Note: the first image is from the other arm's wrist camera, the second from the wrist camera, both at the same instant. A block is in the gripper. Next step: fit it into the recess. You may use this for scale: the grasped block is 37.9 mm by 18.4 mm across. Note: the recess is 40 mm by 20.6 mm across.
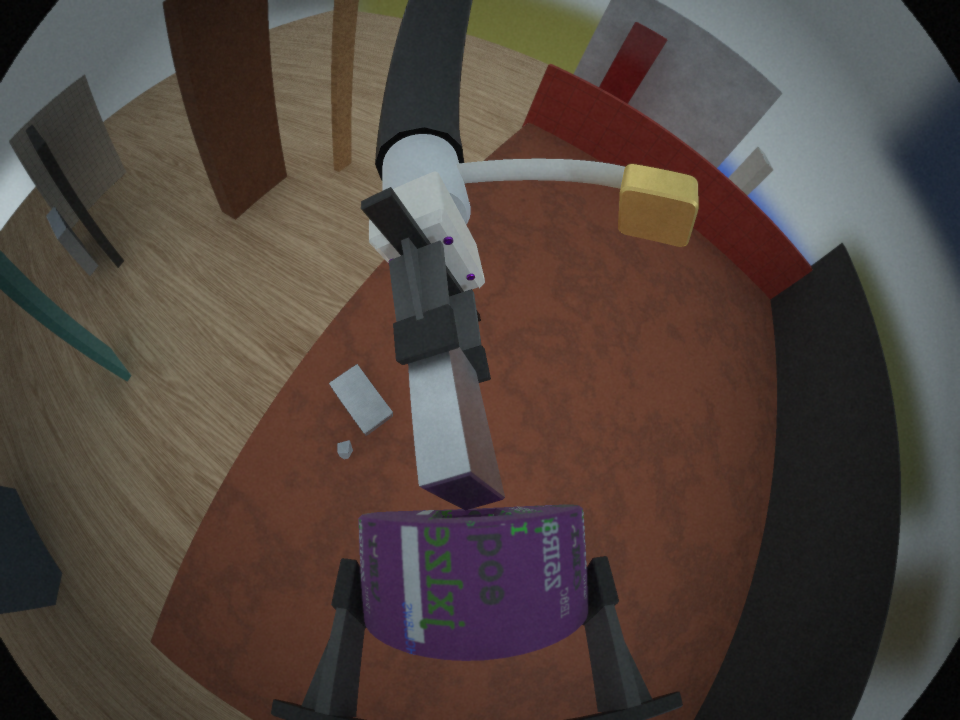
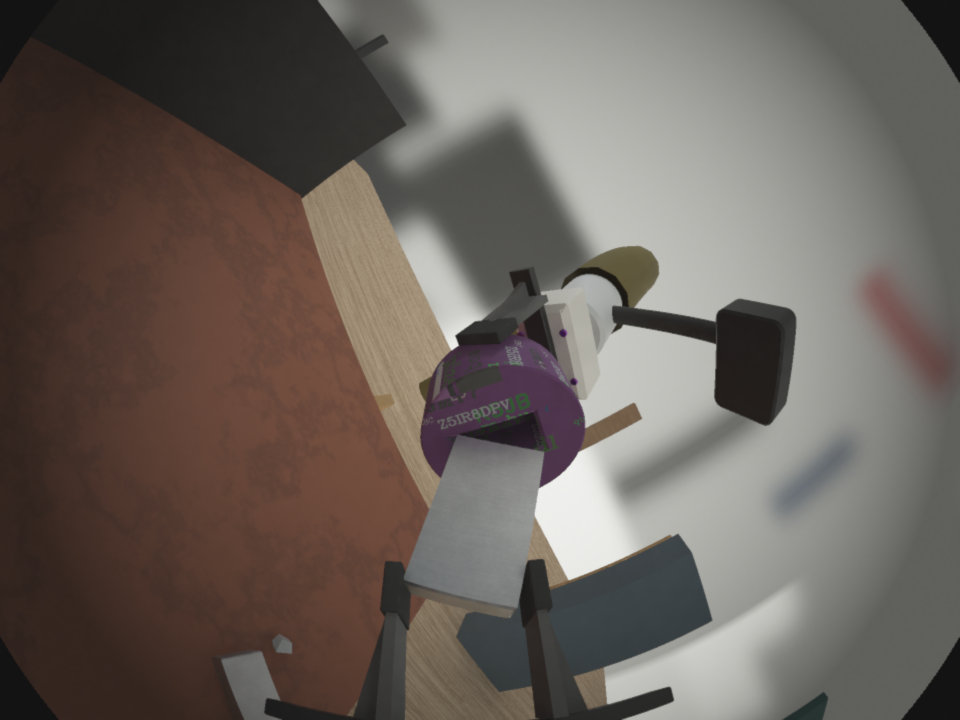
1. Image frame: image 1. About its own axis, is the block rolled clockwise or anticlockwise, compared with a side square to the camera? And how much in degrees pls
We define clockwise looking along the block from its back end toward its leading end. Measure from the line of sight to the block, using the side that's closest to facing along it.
clockwise, 19°
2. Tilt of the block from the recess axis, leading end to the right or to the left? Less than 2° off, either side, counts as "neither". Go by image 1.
right
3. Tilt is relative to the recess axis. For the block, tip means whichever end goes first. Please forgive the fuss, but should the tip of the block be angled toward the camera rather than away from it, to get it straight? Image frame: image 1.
No
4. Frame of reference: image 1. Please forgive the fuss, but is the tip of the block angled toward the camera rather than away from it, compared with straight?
Yes
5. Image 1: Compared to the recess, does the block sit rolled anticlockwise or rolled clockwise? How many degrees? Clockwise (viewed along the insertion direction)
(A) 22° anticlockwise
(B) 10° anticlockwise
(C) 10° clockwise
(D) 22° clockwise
D
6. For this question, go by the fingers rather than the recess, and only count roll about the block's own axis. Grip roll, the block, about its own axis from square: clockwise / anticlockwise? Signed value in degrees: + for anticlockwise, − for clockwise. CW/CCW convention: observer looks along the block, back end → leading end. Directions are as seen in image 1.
+1
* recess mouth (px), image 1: [469, 513]
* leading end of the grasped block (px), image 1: [467, 495]
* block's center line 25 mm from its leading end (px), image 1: [456, 436]
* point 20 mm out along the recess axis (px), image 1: [467, 459]
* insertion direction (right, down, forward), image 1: [0.05, 0.93, -0.37]
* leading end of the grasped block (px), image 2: [499, 454]
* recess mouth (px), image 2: [497, 444]
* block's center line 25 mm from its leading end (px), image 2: [486, 502]
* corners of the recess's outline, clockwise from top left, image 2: [448, 440], [533, 414], [544, 447], [464, 471]
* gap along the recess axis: 7 mm
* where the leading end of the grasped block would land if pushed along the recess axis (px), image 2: [497, 445]
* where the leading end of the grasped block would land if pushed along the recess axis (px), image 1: [467, 513]
